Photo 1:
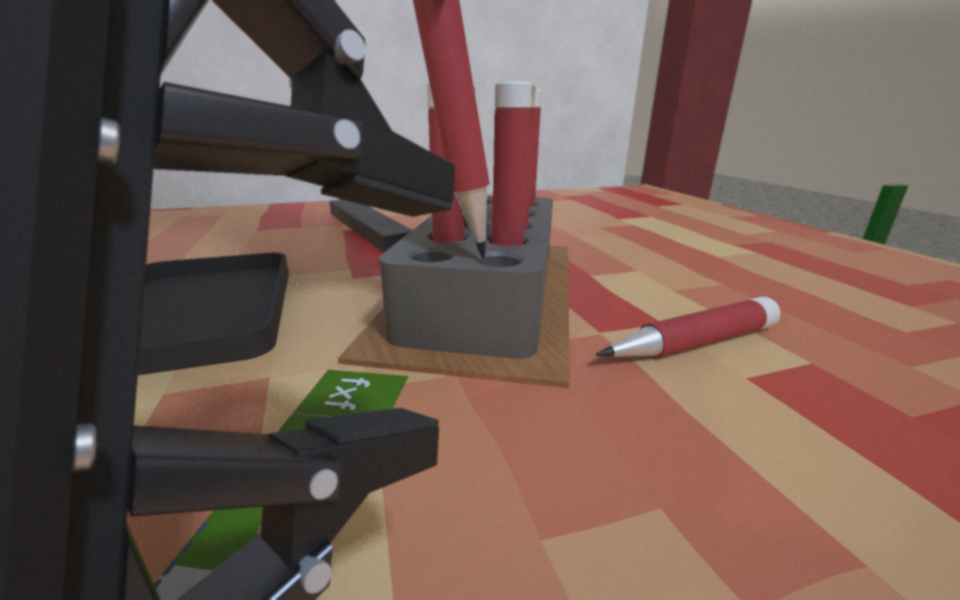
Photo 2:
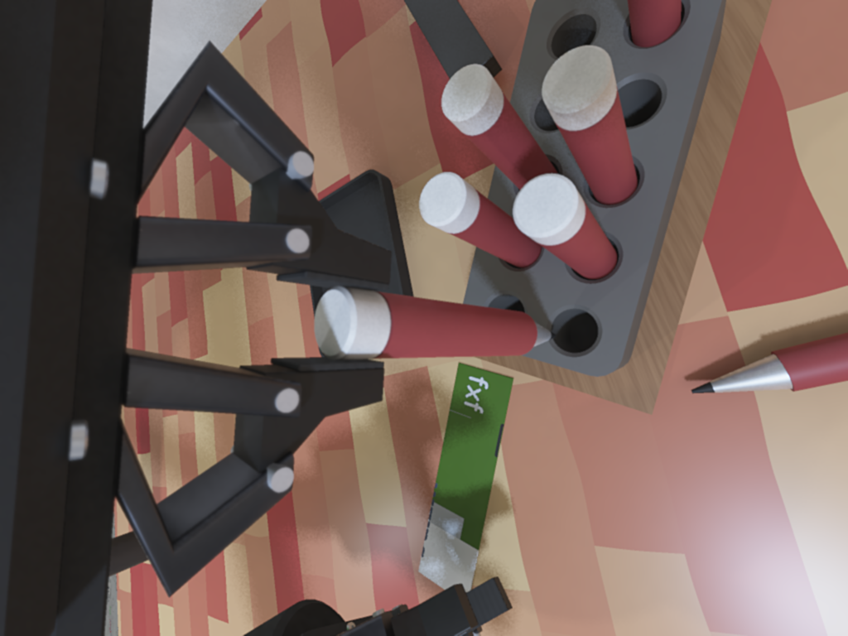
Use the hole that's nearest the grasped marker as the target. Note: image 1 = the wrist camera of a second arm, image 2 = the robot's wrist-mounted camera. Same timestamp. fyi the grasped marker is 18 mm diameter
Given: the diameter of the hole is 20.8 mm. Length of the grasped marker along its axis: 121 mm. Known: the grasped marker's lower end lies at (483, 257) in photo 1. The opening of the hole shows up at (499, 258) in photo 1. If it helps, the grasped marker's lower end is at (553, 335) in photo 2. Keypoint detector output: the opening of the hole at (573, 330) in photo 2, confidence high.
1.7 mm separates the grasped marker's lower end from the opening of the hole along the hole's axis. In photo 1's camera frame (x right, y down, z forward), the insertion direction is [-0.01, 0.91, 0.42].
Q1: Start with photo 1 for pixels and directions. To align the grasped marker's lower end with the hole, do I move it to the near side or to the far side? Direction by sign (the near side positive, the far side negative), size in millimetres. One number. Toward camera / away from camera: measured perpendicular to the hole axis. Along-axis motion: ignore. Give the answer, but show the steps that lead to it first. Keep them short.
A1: Leading end at (483, 257), hole at (499, 258)
Gap along the axis ≈ 1.7 mm
Pushed straight in, it lands at (483, 260)
Its miss has a component of 2.1 px to the near side
Scale that way ≈ 0.65 px/mm
Offset = 2.1 / 0.65 = 3.2 mm
So: -3.2
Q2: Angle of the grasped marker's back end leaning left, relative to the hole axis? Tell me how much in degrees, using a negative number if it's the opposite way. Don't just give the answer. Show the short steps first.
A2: Leading end at (483, 257)
50 mm back along its center line: (463, 150)
If it were straight, that would be at (484, 148)
The difference has a component of 20.9 px left
At about 2.28 px/mm, that's 20.9 / 2.28 = 9.2 mm
Its back end leans asin(9.2 / 50) = 11° that way, so its leading end points right
So: 11
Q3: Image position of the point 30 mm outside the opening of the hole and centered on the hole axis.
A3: (501, 197)
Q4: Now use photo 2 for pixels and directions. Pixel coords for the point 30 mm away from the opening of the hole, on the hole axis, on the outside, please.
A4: (556, 328)
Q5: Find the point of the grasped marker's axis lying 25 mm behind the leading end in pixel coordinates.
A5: (527, 334)
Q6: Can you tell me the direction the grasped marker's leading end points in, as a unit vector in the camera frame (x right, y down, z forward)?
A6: [0.70, 0.06, 0.71]
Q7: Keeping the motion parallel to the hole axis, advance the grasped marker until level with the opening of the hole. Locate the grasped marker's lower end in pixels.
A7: (554, 335)
